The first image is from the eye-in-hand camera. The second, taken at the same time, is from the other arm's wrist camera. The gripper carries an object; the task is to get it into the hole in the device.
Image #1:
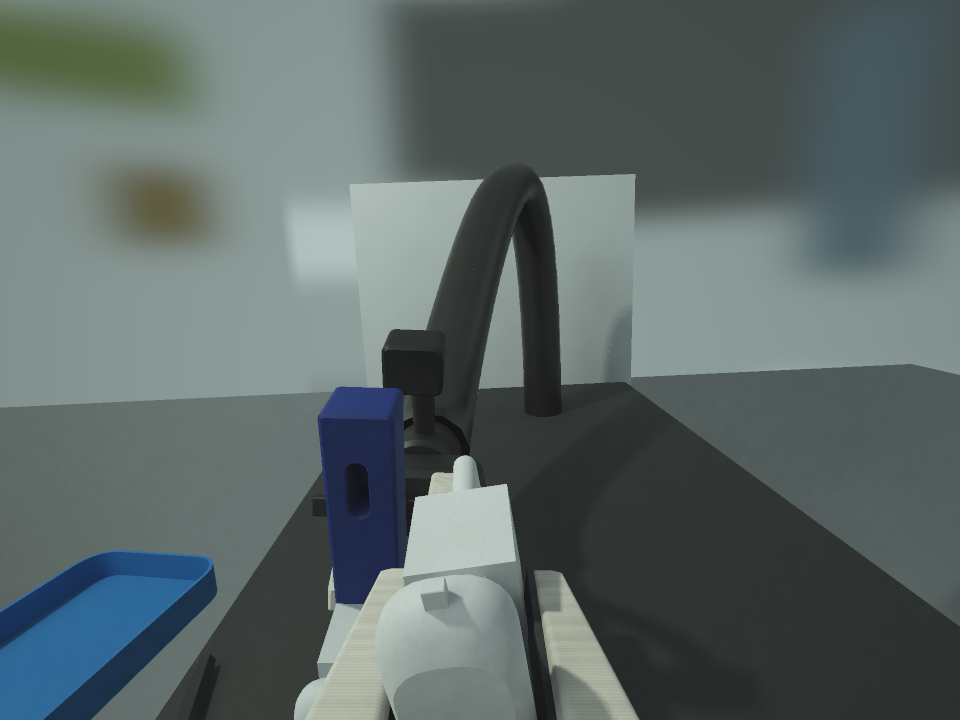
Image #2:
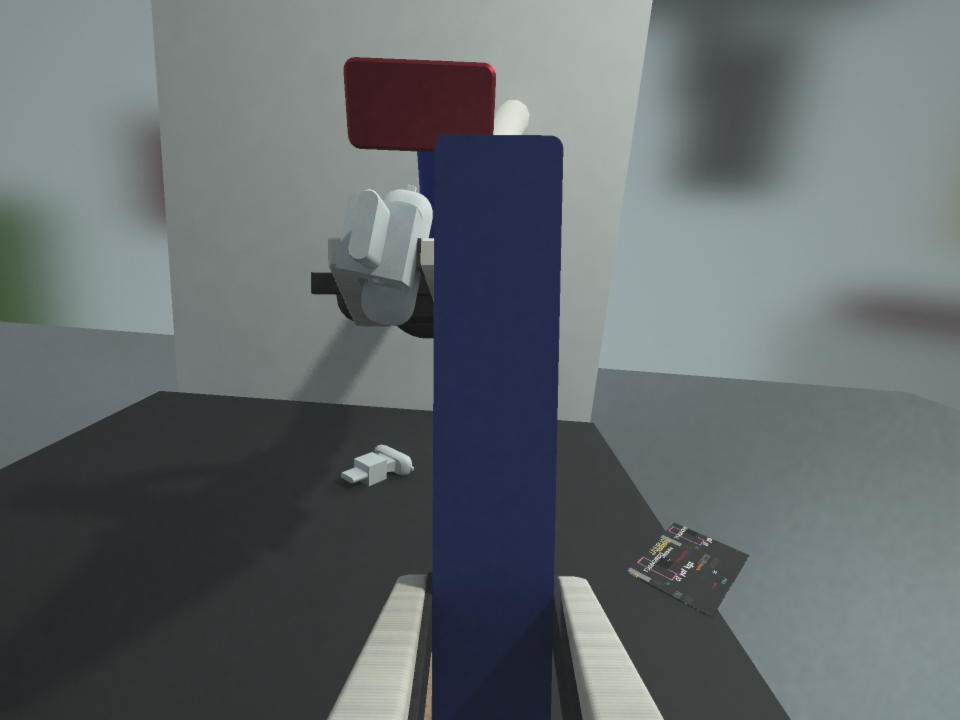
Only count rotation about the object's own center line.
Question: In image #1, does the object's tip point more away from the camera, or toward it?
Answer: Away
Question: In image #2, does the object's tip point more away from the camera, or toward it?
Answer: Toward
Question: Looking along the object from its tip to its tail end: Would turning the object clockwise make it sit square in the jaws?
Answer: No
